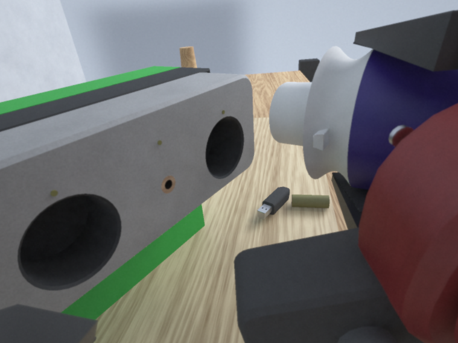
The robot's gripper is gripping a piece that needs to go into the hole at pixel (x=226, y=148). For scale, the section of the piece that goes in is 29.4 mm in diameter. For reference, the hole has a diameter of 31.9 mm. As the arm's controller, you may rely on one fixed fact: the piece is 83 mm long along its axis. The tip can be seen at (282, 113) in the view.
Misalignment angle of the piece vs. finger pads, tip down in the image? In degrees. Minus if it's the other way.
4.4

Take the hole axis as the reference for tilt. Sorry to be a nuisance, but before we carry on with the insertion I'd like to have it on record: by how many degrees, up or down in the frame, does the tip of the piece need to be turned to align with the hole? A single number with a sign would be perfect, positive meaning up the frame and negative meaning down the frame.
+2.8°

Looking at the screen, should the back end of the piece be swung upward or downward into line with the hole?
downward

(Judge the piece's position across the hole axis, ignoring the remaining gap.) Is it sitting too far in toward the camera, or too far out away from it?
Too far out away from it

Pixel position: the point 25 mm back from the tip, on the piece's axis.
(333, 117)

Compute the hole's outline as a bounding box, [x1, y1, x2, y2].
[206, 118, 242, 177]

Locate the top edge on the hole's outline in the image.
(231, 118)

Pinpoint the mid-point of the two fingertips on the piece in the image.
(358, 114)

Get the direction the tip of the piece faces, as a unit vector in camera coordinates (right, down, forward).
[-0.80, -0.20, 0.57]

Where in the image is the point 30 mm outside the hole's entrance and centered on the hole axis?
(276, 160)

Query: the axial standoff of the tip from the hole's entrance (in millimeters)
23.7

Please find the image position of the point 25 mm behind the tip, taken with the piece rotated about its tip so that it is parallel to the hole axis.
(333, 119)

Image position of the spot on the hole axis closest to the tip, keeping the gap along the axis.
(265, 157)

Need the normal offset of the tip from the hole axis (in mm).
24.3
